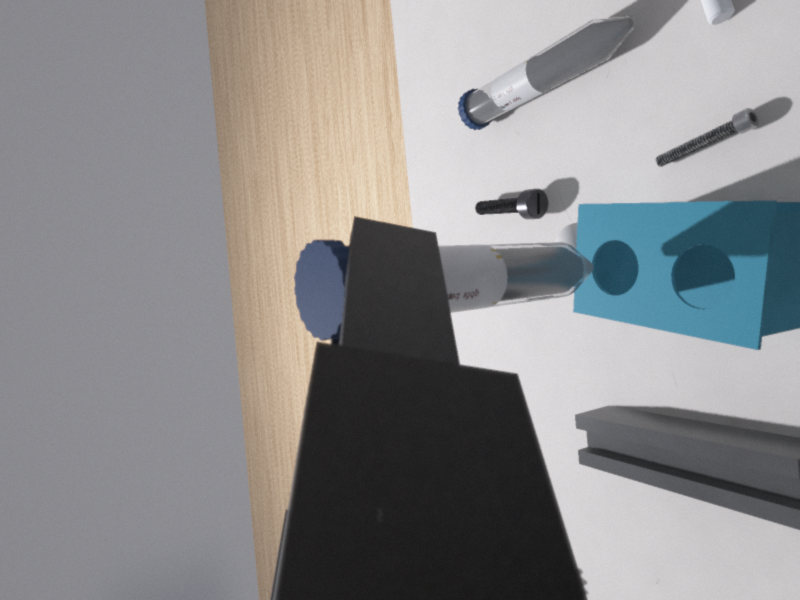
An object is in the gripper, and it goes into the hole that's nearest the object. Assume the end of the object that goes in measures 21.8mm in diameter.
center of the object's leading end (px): [587, 267]
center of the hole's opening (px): [614, 267]
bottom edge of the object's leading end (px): [588, 273]
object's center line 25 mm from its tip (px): [550, 270]
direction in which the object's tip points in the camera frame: [0.78, -0.09, 0.61]
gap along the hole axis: 16 mm
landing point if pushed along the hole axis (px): [614, 265]
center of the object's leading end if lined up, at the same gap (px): [587, 270]
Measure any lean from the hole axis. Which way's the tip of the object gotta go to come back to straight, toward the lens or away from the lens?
Toward
